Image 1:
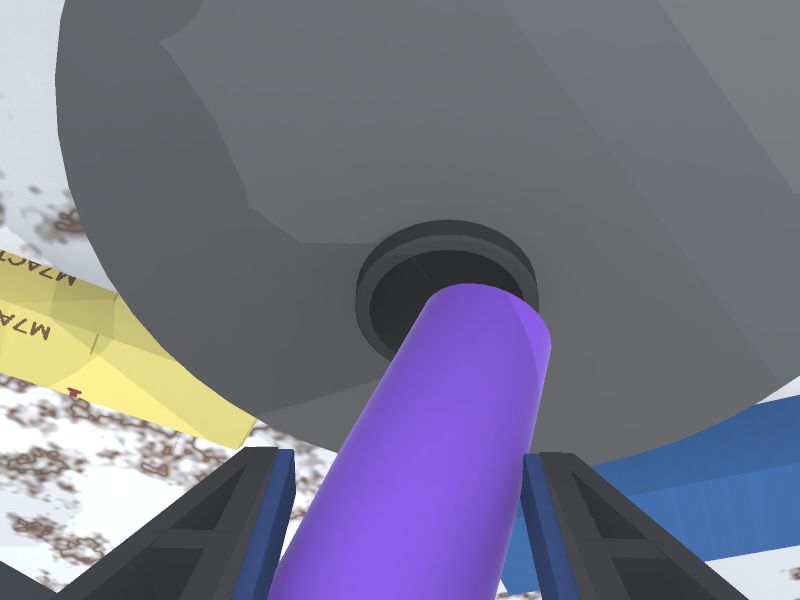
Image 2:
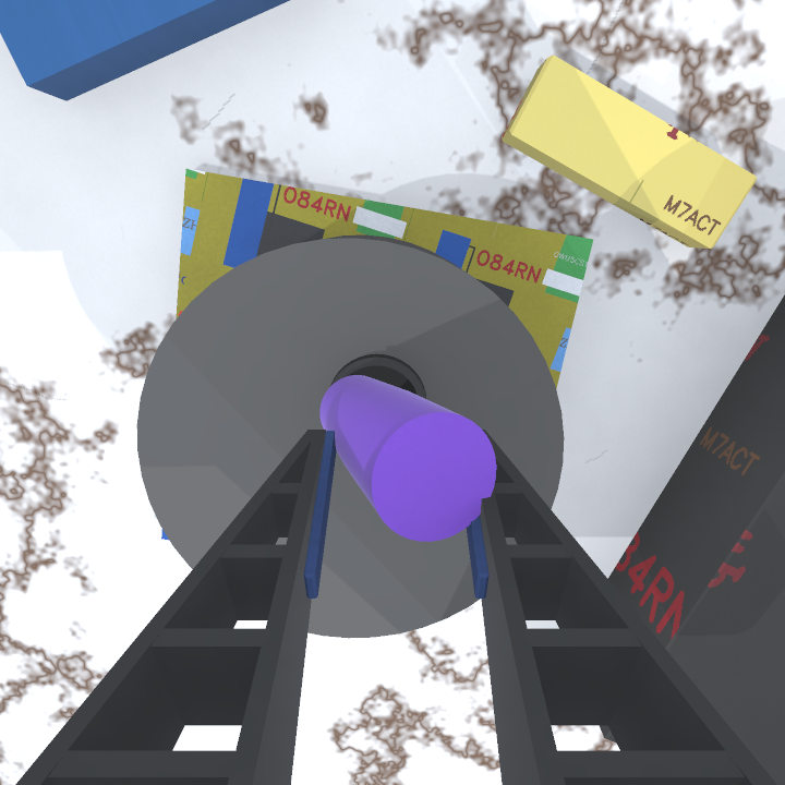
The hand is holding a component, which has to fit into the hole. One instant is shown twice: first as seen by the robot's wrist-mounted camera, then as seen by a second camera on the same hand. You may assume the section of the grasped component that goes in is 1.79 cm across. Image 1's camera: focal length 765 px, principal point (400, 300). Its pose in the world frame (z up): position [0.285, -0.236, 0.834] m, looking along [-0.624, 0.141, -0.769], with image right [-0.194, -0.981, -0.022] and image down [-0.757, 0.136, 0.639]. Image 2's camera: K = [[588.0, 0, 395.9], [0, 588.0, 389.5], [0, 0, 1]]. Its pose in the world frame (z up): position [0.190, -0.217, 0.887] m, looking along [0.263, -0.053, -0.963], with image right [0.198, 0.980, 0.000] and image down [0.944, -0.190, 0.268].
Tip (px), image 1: (484, 334)
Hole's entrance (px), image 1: (446, 312)
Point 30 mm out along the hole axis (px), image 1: (455, 533)
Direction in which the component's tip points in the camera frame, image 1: [0.34, -0.66, 0.67]
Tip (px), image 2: (355, 410)
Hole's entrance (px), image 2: (376, 406)
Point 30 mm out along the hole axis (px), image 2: (371, 459)
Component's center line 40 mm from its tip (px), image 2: (425, 469)
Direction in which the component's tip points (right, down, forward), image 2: [-0.32, -0.18, 0.93]
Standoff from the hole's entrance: 3.6 mm
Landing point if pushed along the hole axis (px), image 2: (356, 406)
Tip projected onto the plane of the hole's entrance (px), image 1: (482, 314)
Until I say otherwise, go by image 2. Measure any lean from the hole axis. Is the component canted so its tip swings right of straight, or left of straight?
Left
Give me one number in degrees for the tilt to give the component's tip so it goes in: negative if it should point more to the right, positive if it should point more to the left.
-18°
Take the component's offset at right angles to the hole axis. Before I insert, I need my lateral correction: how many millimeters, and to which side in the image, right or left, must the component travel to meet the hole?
4.3 mm, right
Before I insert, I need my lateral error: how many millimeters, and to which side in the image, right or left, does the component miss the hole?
4.3 mm, left
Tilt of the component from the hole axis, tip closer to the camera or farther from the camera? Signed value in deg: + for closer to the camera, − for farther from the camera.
-8
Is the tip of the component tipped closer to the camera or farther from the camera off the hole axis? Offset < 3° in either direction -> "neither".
Farther
